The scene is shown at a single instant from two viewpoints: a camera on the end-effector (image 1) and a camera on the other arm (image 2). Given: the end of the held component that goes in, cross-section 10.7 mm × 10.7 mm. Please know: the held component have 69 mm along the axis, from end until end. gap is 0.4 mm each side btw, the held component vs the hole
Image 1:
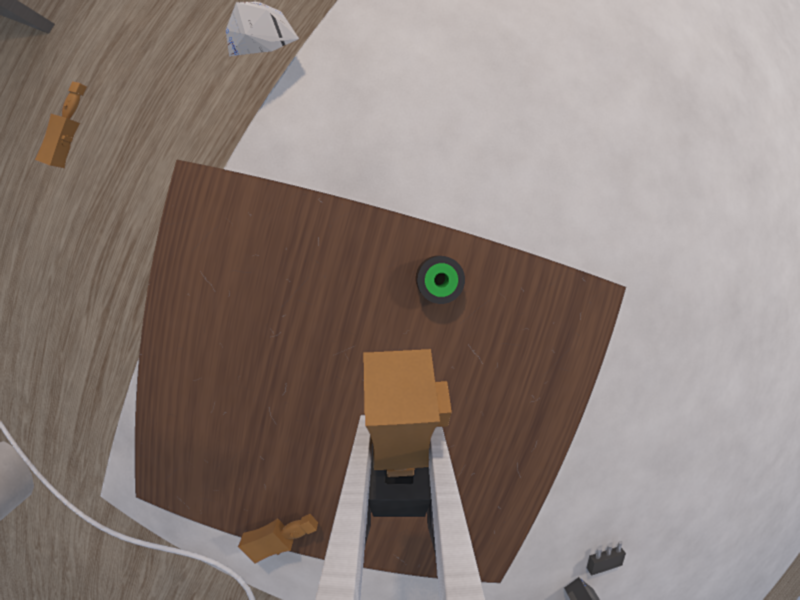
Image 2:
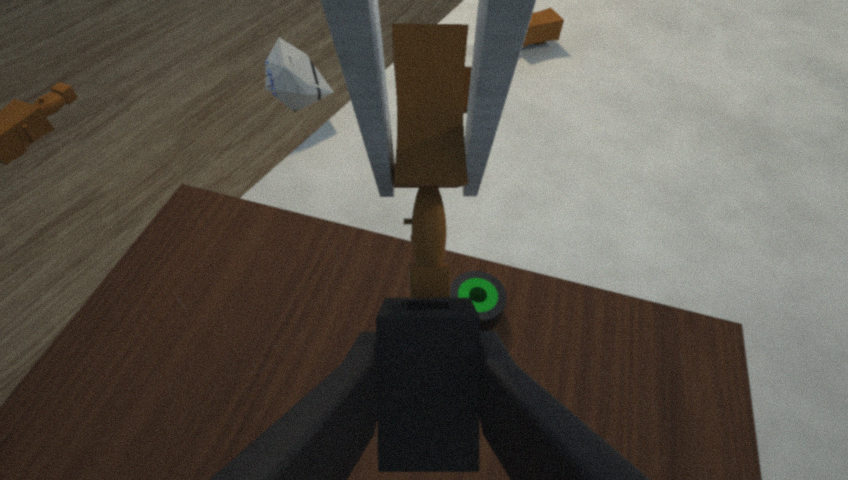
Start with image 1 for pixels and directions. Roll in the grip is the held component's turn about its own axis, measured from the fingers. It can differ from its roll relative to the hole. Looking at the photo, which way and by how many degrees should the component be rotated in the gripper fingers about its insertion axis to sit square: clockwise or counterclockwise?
clockwise, 3.7°

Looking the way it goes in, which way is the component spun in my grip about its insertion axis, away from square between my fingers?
Counterclockwise

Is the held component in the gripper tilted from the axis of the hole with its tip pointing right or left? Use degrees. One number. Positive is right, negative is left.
0.0

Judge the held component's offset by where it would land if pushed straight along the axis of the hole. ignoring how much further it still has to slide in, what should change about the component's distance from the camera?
make it closer

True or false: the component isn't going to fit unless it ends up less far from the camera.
True

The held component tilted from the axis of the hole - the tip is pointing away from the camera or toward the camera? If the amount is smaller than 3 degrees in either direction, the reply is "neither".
neither
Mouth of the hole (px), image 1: (399, 470)
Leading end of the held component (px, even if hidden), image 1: (399, 464)
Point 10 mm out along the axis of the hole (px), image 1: (399, 463)
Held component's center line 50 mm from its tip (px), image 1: (399, 414)
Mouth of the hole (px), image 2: (427, 305)
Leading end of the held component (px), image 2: (428, 294)
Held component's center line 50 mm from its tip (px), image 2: (427, 110)
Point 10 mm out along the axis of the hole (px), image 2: (427, 269)
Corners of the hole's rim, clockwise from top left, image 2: (407, 301), (447, 301), (449, 309), (405, 310)
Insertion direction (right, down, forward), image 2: [0.01, 1.00, 0.08]
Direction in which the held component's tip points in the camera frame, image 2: [0.01, 1.00, 0.08]
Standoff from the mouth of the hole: 2.7 mm
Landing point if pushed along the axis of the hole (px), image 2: (428, 304)
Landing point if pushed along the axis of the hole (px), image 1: (399, 466)
